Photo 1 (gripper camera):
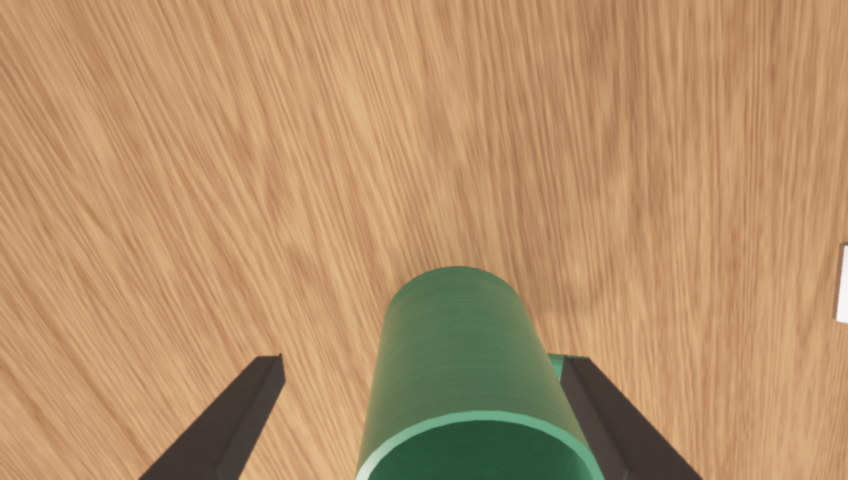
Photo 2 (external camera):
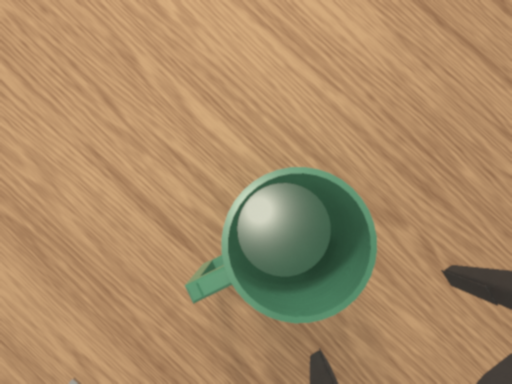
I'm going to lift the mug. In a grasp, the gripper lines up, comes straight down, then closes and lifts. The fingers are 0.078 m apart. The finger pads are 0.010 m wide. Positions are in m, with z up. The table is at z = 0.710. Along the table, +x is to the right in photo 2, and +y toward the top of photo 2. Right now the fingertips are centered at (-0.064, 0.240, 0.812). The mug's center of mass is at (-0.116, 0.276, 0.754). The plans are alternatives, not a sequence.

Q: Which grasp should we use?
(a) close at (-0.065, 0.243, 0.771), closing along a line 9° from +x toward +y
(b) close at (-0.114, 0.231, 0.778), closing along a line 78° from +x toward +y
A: (b)

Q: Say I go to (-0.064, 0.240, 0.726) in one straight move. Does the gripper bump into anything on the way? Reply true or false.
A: false

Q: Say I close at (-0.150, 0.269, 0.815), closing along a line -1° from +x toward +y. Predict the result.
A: The fingers miss it, and close on air.

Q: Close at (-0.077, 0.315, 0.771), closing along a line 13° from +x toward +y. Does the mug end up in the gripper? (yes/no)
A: yes

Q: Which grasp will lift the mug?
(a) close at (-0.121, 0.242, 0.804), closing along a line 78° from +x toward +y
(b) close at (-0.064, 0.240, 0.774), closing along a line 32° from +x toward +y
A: (a)

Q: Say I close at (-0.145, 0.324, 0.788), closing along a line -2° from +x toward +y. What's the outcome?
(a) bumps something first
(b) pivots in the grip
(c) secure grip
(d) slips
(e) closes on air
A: a
